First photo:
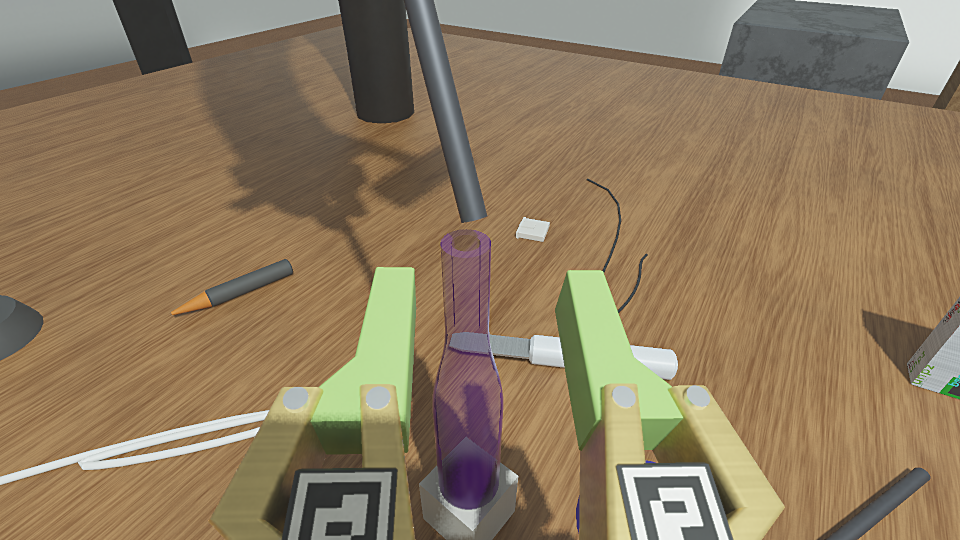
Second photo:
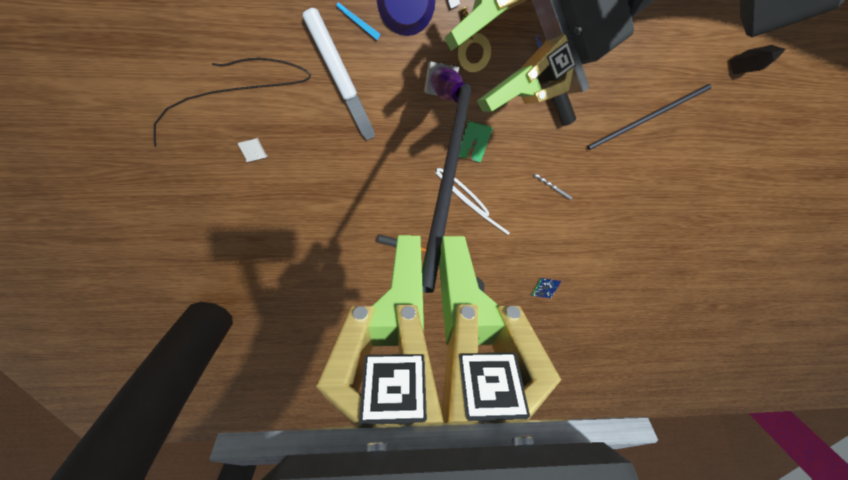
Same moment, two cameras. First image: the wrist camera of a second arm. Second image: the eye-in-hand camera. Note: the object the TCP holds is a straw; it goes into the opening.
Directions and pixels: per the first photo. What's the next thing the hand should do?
Swing the straw's rear end 14° right and 26° to the near side, pivoting on its leading end. Shift the straw 2.2 mm left and 3.1 mm to the far side. Then guide it straight in.
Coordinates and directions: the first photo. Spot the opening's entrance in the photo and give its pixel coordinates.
[465, 242]
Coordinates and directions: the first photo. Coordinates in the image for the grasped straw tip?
[474, 219]
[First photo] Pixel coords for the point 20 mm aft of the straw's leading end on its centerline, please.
[453, 137]
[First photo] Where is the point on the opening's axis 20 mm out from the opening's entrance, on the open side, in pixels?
[464, 173]
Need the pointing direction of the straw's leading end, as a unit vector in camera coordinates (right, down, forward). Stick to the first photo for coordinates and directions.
[0.24, 0.95, 0.20]
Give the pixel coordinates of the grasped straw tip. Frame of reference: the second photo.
[465, 88]
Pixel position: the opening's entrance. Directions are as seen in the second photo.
[461, 93]
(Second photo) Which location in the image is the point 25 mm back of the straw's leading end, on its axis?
[461, 112]
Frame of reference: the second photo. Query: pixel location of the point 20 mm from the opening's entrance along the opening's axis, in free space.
[466, 96]
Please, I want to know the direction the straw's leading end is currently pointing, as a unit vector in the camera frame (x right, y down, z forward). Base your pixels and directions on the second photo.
[0.19, -0.83, 0.53]
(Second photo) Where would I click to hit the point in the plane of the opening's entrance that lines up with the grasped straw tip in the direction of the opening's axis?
[463, 87]
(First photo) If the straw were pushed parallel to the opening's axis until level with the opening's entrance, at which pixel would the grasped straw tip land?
[474, 249]
